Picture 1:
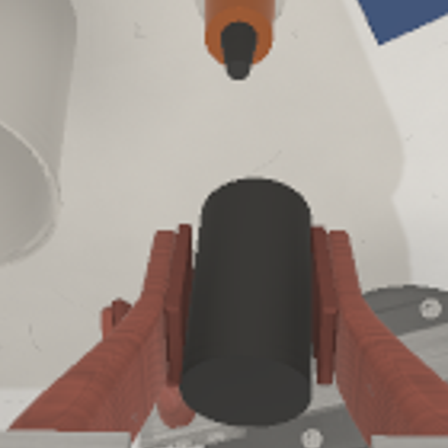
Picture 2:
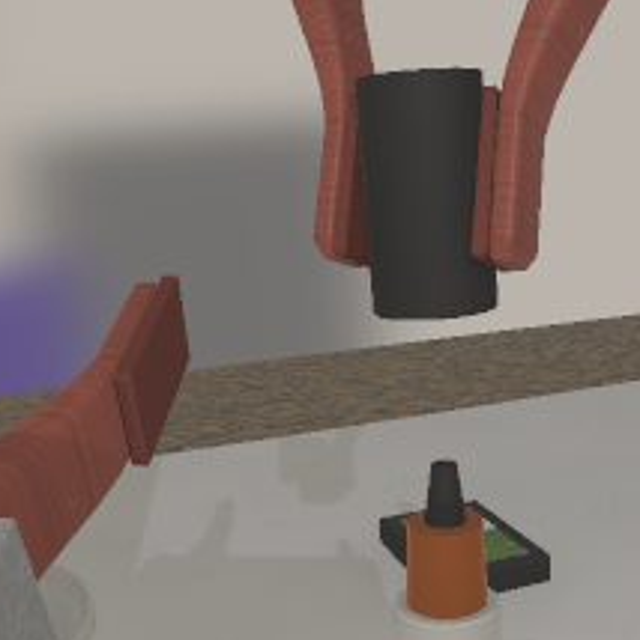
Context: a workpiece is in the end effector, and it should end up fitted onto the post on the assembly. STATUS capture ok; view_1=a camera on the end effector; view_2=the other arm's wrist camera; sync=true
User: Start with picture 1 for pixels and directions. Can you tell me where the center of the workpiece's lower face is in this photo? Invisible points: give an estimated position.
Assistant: (255, 218)
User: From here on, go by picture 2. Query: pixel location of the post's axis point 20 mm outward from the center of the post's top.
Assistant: (440, 330)
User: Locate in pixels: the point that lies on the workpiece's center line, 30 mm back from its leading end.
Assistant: (418, 80)
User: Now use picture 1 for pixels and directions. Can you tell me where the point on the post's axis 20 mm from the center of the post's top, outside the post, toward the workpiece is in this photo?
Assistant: (236, 152)
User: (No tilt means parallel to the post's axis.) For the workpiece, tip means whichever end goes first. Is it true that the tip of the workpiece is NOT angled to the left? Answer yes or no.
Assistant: yes
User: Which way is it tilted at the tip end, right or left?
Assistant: right
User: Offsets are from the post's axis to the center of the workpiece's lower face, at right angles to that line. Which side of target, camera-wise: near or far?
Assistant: Far.
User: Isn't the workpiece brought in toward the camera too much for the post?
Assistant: No
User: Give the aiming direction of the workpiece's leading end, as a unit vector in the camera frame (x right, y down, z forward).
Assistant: [0.08, -0.78, 0.63]
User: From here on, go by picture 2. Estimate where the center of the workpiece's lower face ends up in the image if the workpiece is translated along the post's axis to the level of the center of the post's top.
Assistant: (440, 486)
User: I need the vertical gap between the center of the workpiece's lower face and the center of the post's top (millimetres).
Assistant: 24.6 mm
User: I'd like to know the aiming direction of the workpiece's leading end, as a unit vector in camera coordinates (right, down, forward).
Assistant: [0.08, 0.97, 0.22]
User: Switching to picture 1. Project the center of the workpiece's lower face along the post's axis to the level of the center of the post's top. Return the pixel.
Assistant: (256, 114)
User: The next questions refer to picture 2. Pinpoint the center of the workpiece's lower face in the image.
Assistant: (435, 309)
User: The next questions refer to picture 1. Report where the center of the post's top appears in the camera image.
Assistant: (238, 70)
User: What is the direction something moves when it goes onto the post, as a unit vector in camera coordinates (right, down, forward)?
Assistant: [0.04, -0.78, 0.63]
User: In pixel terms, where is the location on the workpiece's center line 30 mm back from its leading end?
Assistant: (245, 389)
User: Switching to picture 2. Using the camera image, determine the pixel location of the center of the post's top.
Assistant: (444, 464)
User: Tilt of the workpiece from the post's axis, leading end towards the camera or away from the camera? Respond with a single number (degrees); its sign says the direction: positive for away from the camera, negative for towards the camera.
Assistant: -1
